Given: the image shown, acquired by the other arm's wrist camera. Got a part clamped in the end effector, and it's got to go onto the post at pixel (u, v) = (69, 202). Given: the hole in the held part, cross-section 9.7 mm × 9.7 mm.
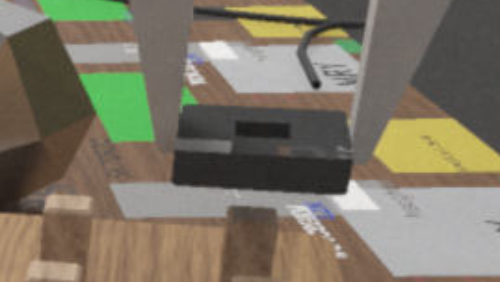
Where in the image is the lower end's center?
x=257, y=165

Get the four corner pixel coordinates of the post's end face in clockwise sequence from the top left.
x=51, y=194, x=90, y=196, x=87, y=210, x=47, y=207

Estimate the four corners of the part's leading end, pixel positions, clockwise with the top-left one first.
x=178, y=136, x=340, y=145, x=347, y=196, x=170, y=186

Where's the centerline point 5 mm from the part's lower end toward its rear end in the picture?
x=261, y=138

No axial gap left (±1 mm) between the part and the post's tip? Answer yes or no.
No

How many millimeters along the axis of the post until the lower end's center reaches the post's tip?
9.4 mm

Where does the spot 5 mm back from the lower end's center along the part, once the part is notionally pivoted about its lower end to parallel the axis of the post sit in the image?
x=262, y=138

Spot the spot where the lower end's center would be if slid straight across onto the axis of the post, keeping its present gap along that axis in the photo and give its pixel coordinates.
x=73, y=154

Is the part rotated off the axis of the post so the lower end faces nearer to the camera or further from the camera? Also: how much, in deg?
Nearer, 1°

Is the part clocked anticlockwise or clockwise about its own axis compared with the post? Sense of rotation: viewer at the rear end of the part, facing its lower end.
Clockwise

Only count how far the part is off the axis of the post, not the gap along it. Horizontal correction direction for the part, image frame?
left

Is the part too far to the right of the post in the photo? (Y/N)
Y

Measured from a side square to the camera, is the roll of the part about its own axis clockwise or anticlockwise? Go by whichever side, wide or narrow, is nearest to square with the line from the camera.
Anticlockwise

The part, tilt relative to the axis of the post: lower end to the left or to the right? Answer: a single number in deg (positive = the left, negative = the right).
-1

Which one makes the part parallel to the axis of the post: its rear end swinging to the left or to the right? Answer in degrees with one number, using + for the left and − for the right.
-1

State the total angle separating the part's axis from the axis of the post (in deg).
1°
